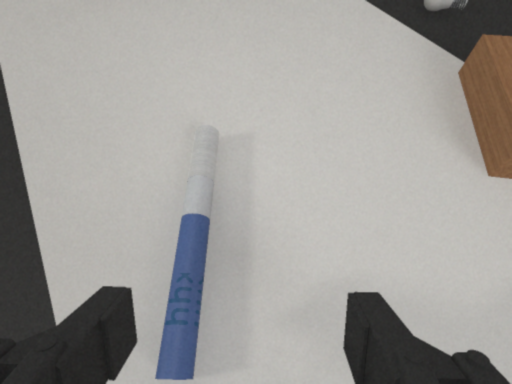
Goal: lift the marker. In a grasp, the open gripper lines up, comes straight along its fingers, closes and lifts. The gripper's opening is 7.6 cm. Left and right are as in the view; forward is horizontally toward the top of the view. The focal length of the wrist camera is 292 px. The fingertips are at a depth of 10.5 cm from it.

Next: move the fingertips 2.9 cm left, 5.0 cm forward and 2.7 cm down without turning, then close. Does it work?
Yes

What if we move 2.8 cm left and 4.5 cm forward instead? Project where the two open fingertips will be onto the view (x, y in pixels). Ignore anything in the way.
(95, 206) and (264, 208)
